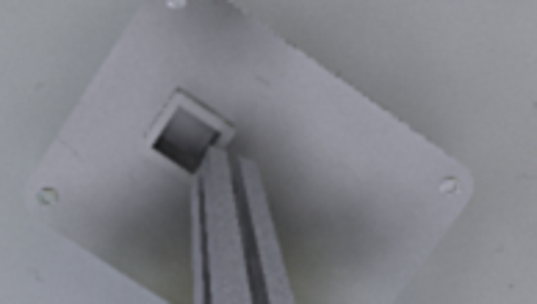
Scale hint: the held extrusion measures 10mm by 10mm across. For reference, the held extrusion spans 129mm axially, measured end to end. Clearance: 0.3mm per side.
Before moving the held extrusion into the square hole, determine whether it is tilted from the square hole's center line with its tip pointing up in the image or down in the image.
Up

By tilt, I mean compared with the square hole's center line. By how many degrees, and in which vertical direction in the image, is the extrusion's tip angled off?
5° up

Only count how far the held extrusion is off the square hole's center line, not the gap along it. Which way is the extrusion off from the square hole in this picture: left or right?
right

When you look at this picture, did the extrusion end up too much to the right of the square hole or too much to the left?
right

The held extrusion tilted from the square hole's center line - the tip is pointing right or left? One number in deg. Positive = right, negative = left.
-2

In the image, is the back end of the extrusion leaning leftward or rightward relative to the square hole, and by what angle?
Rightward, 2°

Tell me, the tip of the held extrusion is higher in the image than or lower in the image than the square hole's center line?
Lower

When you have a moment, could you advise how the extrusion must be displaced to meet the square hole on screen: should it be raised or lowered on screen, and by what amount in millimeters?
Raised, 6 mm

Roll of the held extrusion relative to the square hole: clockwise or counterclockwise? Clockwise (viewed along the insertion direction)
Counterclockwise

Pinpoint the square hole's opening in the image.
(186, 140)

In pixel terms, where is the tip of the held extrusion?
(223, 176)

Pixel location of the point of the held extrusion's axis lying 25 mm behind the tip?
(228, 213)

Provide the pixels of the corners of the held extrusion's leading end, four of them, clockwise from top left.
(208, 145), (255, 162), (237, 207), (191, 191)

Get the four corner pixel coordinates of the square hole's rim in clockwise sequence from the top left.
(179, 104), (222, 133), (193, 175), (150, 147)

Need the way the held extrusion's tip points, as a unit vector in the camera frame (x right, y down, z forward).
[-0.05, -0.31, 0.95]

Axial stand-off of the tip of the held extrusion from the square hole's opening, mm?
Hard to tell when looking along the axis: roughly 0 to 14 mm. A look from the side would settle it.

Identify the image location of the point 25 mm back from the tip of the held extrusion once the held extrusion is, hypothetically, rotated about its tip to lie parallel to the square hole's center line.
(222, 202)

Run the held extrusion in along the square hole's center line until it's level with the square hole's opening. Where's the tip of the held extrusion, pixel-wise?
(223, 167)
